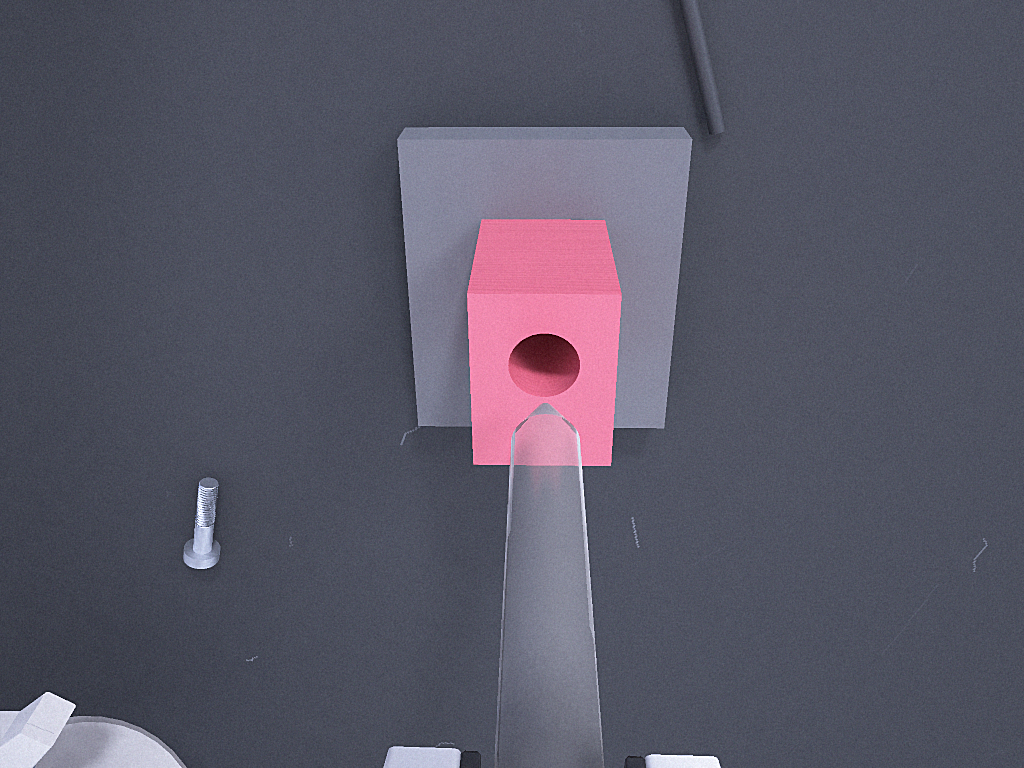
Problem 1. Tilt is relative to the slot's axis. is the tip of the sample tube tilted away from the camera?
no
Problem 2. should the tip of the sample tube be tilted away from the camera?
yes
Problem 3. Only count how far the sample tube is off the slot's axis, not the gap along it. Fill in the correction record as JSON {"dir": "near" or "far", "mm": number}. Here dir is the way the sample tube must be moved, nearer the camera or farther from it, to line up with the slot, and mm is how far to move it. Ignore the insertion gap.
{"dir": "near", "mm": 4}
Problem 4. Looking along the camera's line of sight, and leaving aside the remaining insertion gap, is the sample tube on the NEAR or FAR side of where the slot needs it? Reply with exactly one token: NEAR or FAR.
FAR
